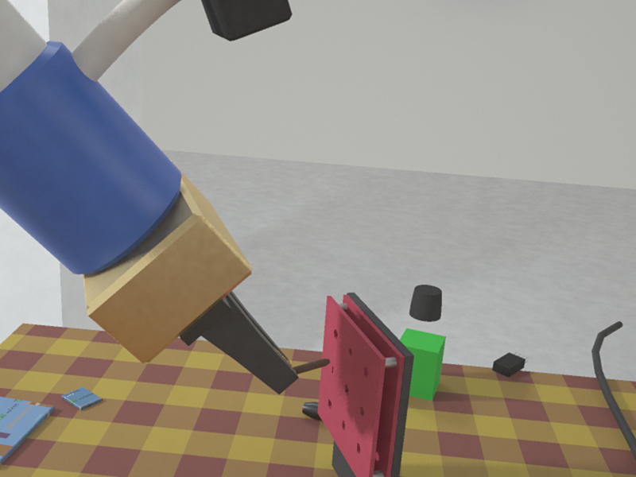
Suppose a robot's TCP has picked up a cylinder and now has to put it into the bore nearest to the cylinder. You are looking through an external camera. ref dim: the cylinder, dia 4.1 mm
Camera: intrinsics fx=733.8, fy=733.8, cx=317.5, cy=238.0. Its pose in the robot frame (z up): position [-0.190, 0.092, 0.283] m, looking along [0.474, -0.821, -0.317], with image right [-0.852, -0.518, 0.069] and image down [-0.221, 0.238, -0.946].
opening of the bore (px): [350, 352]
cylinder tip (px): [329, 360]
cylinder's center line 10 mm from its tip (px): [311, 366]
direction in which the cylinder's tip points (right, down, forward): [0.91, -0.20, 0.37]
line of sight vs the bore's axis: 69°
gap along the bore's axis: 11.3 mm
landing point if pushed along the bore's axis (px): [349, 358]
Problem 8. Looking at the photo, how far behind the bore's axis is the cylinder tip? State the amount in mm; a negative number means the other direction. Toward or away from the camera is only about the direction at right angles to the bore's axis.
1.7
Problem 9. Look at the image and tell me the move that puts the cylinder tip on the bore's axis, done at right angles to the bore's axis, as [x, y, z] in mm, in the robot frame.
[0.1, -0.1, 3.7]
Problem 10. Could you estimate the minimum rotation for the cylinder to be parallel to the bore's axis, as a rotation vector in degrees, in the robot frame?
[6, -5, -5]
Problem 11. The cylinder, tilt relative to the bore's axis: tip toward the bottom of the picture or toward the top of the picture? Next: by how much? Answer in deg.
9° up
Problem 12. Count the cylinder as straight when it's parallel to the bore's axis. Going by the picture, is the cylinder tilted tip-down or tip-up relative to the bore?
tip-up
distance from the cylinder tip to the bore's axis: 3.7 mm
